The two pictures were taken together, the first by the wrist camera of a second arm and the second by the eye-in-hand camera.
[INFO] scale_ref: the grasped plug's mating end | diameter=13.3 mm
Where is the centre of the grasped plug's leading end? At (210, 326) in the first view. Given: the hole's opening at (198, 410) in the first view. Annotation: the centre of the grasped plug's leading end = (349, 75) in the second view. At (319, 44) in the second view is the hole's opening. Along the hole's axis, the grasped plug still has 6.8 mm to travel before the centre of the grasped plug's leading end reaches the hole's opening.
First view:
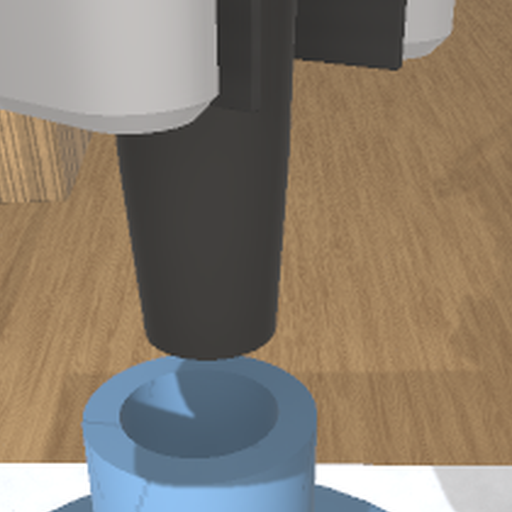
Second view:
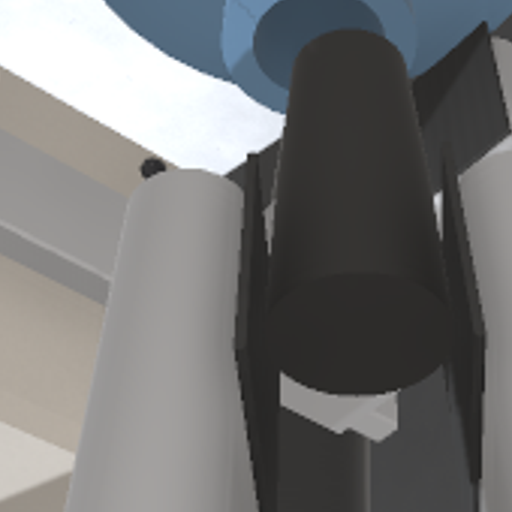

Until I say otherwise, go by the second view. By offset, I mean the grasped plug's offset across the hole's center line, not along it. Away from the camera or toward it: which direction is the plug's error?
Toward the camera.

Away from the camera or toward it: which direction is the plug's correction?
Away from the camera.
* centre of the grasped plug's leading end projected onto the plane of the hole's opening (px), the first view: (212, 392)

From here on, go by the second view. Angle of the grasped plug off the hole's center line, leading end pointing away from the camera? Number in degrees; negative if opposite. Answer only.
-1
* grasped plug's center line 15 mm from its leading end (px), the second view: (353, 187)

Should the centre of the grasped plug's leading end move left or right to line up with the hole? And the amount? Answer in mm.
left, 3 mm

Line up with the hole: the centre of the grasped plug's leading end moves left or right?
left
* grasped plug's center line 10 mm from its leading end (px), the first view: (205, 218)
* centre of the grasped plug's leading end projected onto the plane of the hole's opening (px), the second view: (346, 34)
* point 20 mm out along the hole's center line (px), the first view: (187, 191)

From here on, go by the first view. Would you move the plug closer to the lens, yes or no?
Yes
